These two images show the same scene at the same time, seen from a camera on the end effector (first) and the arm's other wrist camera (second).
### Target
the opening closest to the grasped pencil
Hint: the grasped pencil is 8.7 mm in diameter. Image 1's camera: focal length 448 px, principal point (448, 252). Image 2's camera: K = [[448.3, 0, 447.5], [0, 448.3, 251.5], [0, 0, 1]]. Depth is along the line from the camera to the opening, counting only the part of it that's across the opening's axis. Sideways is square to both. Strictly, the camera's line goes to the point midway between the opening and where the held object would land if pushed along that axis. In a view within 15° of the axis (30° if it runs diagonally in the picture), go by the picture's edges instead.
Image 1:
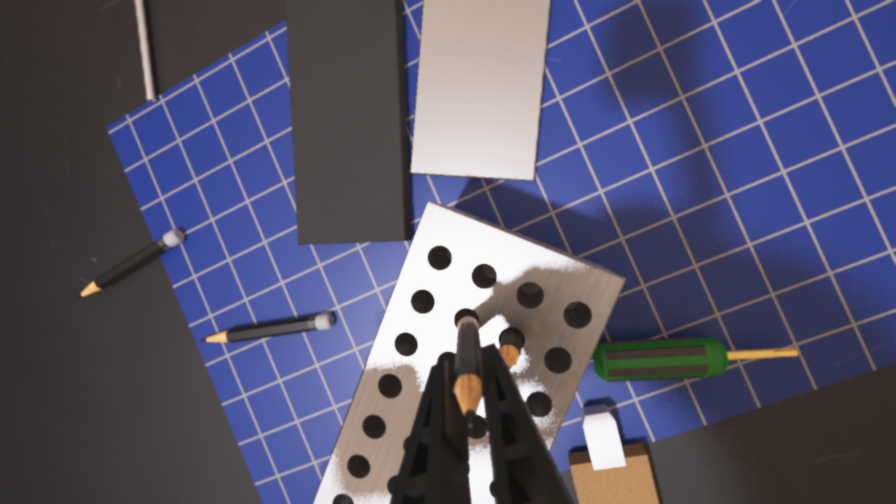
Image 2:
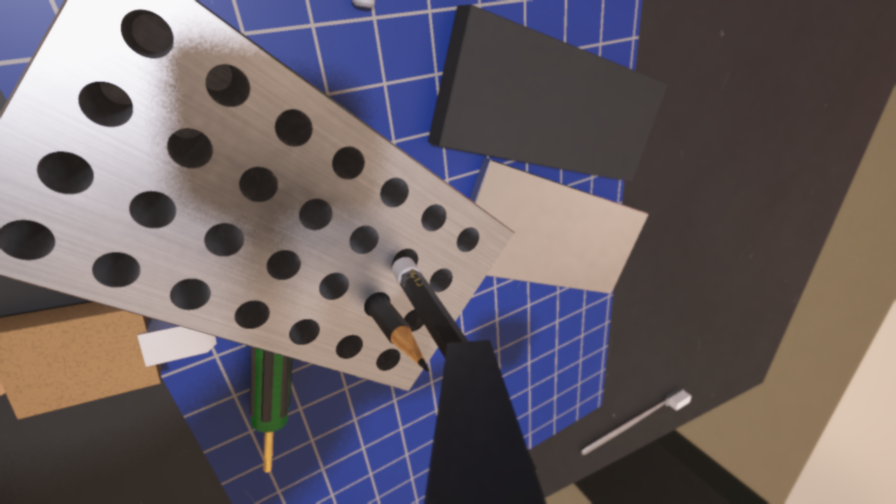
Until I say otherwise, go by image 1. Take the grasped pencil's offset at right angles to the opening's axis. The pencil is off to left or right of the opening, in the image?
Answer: Right
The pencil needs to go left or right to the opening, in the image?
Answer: Left
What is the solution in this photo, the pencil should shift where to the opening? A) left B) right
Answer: A
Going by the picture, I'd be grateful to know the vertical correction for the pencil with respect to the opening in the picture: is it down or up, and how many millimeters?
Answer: Up, 2 mm
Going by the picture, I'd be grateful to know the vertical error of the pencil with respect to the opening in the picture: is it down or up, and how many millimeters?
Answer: Down, 2 mm
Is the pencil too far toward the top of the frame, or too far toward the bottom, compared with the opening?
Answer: Too far toward the bottom
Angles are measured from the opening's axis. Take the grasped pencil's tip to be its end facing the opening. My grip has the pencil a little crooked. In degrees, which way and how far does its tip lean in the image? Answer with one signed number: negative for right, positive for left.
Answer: 8°
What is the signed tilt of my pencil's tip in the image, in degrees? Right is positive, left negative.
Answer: -8°
